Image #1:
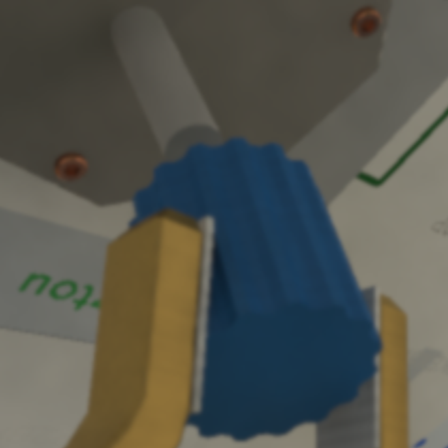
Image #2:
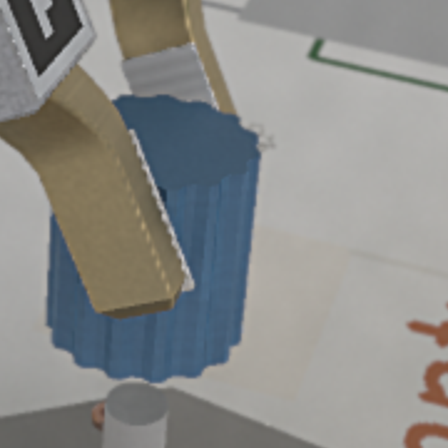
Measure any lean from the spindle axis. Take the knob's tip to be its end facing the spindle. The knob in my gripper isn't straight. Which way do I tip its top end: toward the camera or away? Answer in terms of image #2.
Toward the camera.
